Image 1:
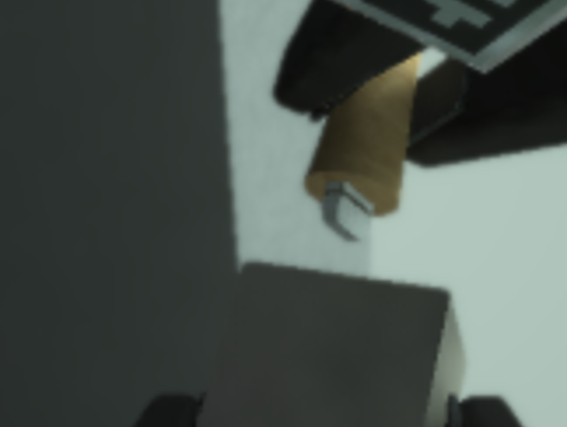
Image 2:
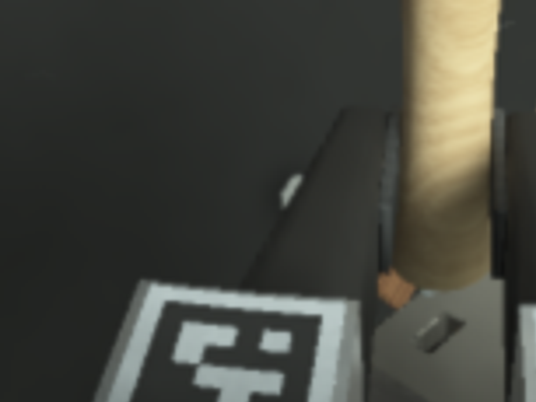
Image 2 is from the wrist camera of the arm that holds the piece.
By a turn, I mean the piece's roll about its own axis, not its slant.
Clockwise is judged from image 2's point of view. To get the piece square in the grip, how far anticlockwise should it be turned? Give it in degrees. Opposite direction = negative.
-30
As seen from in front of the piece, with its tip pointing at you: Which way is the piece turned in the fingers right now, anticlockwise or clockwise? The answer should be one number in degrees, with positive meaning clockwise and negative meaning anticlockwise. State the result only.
30
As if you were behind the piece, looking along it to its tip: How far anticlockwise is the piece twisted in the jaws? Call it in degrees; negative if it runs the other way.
30
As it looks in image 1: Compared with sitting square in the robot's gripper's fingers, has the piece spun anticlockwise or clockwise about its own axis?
clockwise
